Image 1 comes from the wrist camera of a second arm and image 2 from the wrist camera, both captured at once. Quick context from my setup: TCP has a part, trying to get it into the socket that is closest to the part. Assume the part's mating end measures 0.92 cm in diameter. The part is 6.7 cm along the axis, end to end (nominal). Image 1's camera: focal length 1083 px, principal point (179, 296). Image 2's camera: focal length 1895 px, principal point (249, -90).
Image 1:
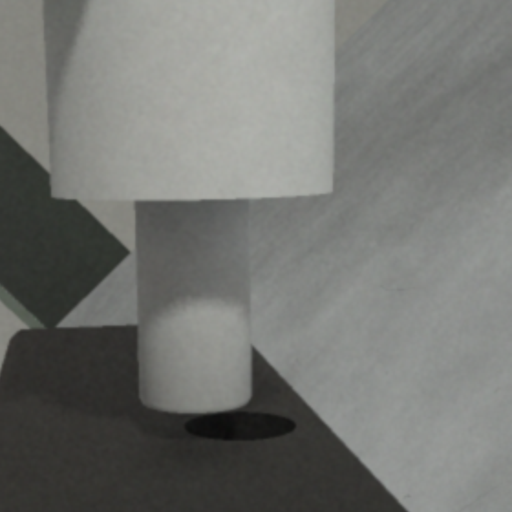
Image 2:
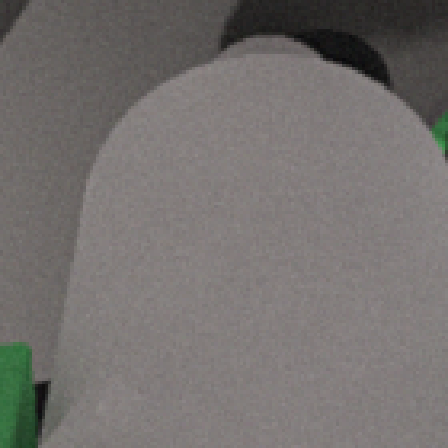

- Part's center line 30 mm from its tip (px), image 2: (272, 348)
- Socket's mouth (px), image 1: (239, 425)
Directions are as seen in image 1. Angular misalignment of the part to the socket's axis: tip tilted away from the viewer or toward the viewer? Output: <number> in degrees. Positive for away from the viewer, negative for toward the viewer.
0
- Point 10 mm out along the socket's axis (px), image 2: (329, 160)
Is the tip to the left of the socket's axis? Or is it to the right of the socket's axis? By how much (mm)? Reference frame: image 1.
Left, 3.6 mm
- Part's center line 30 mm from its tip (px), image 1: (189, 26)
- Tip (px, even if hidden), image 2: (268, 94)
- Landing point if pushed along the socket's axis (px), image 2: (268, 77)
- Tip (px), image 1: (195, 400)
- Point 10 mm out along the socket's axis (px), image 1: (238, 307)
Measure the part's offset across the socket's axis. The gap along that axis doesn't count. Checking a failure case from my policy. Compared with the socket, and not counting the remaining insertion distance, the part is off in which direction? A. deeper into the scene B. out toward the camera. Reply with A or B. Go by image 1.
B
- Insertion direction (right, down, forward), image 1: [0.02, 0.99, 0.14]
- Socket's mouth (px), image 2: (324, 90)
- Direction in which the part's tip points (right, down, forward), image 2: [0.00, -0.36, 0.93]
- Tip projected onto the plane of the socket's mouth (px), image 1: (196, 431)
